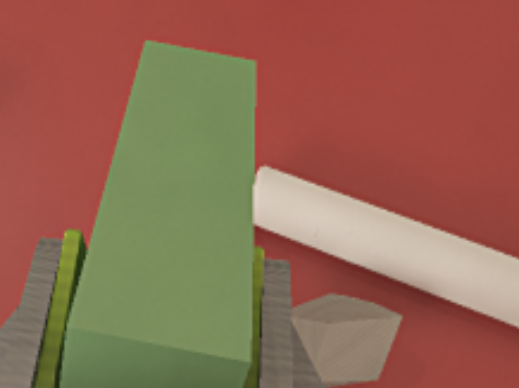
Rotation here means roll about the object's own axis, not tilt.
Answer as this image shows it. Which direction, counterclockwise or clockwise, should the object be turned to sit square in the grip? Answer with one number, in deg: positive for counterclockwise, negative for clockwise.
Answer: 8
